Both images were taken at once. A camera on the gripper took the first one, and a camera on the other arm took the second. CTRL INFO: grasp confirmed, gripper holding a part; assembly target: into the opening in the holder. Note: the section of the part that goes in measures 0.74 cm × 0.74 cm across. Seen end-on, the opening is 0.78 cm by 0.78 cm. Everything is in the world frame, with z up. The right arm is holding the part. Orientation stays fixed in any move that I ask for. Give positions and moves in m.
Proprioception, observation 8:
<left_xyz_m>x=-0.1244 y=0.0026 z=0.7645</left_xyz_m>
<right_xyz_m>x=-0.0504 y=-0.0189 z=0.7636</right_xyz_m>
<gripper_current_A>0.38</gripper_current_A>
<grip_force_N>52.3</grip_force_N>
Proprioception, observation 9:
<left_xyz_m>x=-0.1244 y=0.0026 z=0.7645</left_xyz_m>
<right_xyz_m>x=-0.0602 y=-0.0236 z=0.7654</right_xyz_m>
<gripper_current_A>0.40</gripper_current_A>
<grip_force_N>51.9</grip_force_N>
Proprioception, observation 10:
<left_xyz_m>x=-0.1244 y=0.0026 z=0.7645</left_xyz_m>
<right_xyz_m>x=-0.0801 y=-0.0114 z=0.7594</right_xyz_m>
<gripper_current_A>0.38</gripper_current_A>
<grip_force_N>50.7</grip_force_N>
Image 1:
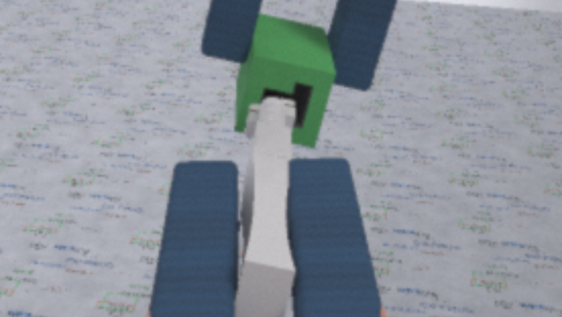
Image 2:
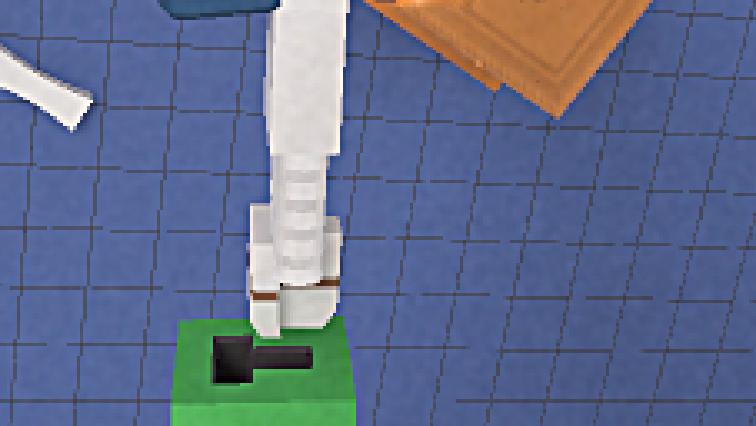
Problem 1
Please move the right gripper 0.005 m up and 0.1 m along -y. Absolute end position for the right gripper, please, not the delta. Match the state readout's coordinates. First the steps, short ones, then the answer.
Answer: Now at x=-0.0801 y=-0.0114 z=0.7594
Move by x=0.0000 y=-0.1000 z=0.0050
x: -0.0801 + 0.0000 = -0.0801
y: -0.0114 - 0.1000 = -0.1114
z: 0.7594 + 0.0050 = 0.7644
Answer: x=-0.0801 y=-0.1114 z=0.7644
